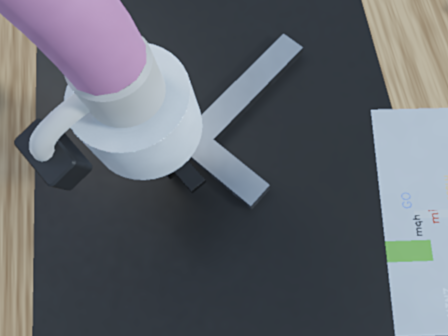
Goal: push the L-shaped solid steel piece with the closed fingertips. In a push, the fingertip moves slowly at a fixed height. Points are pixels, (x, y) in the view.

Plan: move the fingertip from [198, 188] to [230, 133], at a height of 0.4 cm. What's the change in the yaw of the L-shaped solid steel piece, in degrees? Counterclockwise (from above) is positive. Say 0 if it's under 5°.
0
